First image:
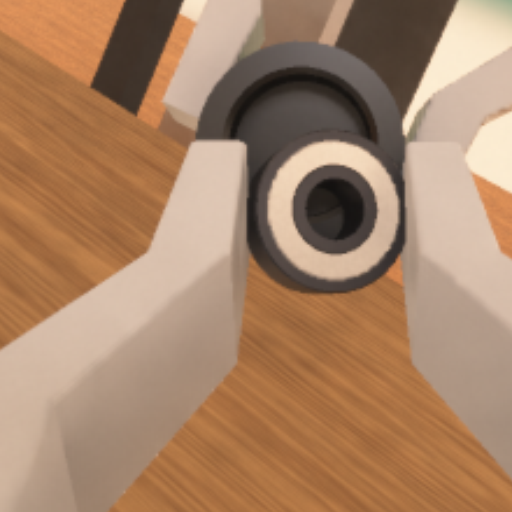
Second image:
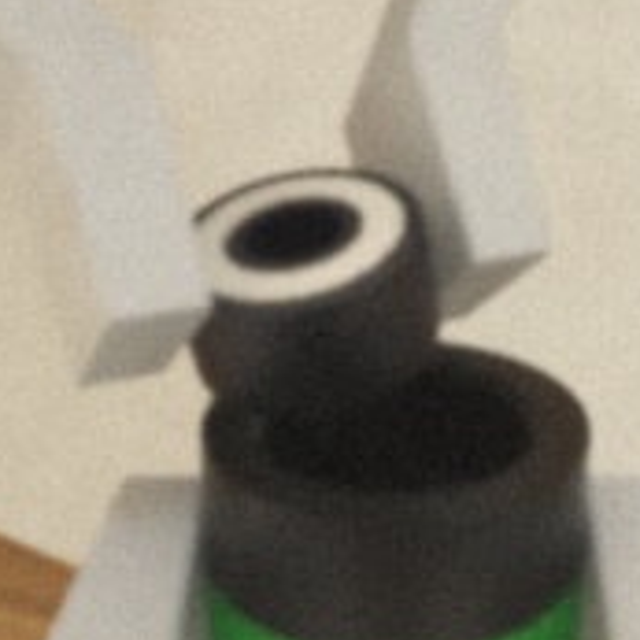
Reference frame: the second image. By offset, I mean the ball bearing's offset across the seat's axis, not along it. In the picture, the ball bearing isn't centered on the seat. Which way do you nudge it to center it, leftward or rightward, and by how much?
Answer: Rightward, 6.8 mm
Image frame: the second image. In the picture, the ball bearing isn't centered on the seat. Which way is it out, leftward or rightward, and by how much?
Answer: Leftward, 6.8 mm
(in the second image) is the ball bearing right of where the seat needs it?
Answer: no
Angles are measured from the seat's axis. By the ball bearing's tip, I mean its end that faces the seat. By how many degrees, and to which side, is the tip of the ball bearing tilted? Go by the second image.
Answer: 10° to the right
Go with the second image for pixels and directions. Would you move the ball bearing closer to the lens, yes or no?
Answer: Yes
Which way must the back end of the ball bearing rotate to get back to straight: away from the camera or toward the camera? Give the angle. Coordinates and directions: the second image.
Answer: Away from the camera, 12°
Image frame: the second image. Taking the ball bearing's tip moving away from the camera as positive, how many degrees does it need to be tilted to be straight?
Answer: -12°
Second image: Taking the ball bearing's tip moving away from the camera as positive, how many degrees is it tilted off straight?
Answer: 12°
